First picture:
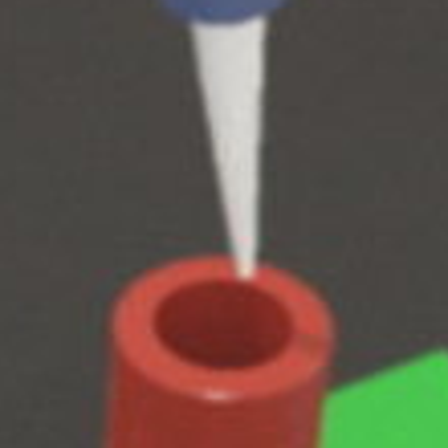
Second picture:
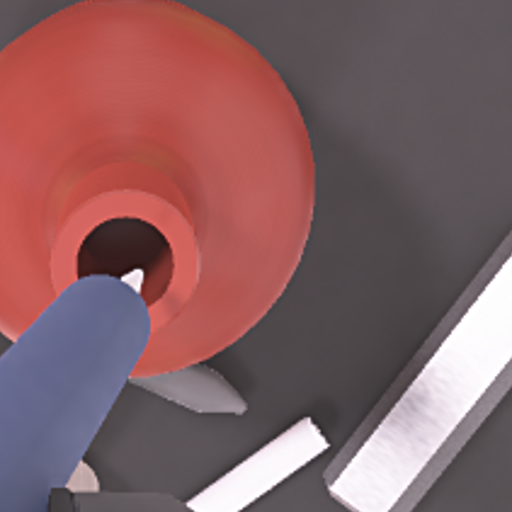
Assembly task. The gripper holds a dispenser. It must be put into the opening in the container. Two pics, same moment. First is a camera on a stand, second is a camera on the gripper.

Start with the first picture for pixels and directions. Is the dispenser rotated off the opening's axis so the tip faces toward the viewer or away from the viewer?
Away

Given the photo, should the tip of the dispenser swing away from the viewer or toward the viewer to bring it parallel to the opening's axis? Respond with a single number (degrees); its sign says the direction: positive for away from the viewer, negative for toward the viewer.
-3
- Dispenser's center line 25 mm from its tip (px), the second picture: (108, 314)
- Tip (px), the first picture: (245, 273)
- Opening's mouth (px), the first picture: (223, 324)
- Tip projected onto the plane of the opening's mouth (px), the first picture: (241, 321)
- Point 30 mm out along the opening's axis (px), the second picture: (125, 315)
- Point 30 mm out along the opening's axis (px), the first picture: (249, 34)

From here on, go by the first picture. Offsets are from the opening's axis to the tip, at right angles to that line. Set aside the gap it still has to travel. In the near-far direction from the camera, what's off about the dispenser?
It's too far from the camera.

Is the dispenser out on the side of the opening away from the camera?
Yes
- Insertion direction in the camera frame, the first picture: [0.06, 0.75, 0.66]

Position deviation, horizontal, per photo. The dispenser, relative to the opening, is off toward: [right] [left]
Right

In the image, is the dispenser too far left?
No
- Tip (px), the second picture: (138, 274)
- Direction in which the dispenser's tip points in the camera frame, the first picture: [0.18, 0.72, 0.67]

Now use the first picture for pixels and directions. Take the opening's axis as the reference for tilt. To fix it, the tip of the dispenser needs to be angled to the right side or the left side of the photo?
It needs to be angled to the left side.
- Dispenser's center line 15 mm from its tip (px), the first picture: (235, 135)
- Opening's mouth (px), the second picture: (124, 265)
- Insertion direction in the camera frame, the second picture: [0.10, -0.29, 0.95]
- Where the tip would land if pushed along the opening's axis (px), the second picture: (137, 266)
